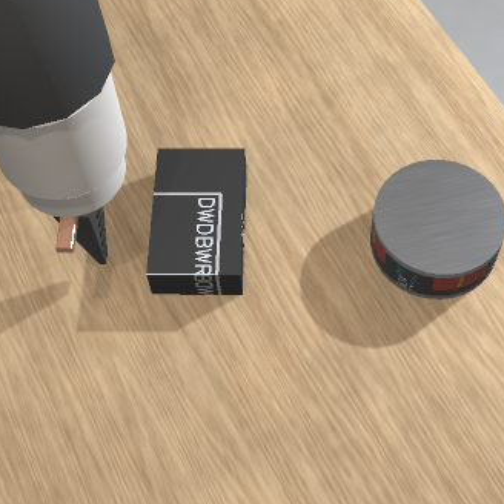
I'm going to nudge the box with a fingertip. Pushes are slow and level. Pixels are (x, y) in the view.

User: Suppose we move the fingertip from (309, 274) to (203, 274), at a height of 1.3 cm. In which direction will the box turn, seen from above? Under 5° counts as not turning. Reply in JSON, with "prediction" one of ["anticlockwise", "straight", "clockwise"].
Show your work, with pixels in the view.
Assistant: In the view, it goes mostly left.
The center of mass is at (199, 220).
The push's line passes below the center of mass.
Pushing left, below the center of mass, turns it clockwise.
Answer: {"prediction": "clockwise"}
